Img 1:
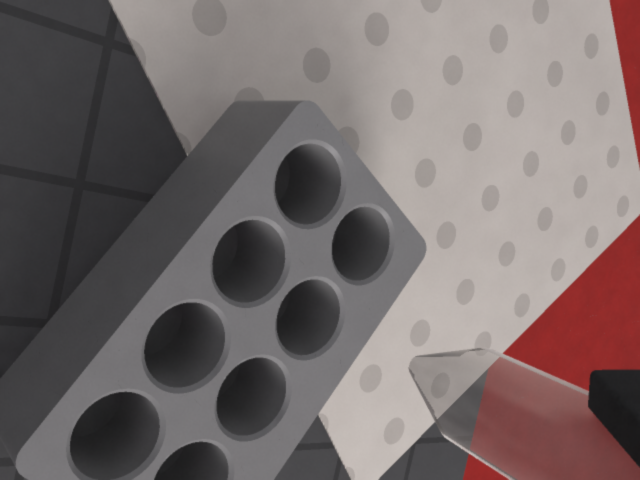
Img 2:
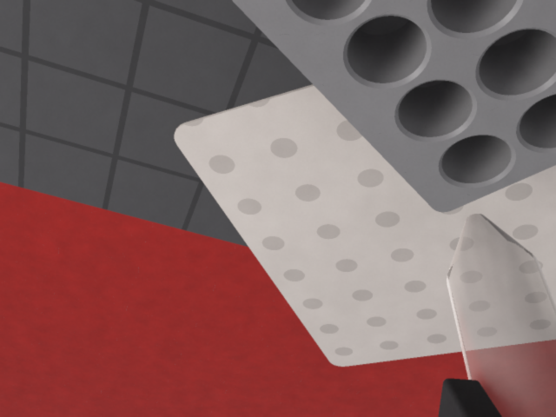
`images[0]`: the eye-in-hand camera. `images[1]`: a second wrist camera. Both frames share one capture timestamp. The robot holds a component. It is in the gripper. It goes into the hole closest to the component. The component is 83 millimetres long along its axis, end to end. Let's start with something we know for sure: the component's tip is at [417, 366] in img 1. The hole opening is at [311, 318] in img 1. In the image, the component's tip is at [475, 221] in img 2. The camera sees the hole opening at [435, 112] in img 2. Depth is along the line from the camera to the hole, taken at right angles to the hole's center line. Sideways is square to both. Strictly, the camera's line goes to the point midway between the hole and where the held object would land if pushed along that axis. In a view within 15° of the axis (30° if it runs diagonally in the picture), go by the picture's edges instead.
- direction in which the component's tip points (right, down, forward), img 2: [0.05, -0.66, 0.75]
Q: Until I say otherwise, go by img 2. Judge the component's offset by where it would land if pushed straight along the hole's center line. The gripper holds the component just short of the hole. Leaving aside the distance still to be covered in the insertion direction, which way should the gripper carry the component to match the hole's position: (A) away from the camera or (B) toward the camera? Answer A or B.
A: A
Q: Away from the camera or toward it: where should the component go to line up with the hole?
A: Away from it
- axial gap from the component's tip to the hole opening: 0.0651 m
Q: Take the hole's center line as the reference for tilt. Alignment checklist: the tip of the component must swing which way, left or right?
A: right
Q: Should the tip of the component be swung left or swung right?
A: It should be swung right.
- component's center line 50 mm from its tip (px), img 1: [546, 435]
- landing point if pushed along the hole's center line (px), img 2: [449, 100]
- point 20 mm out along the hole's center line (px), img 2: [441, 144]
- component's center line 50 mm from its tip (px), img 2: [514, 346]
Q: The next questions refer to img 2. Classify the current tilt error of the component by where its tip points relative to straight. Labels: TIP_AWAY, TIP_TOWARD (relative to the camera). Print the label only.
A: TIP_AWAY
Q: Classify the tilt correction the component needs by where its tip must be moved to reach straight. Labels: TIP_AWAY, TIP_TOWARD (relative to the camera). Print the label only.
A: TIP_TOWARD
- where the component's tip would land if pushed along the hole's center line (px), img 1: [296, 312]
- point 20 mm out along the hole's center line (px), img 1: [343, 332]
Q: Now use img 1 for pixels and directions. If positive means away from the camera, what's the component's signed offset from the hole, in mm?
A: -7.9 mm
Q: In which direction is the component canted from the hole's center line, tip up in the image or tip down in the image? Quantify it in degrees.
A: up, 3 degrees
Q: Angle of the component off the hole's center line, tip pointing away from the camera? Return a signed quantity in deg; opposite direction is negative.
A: 6
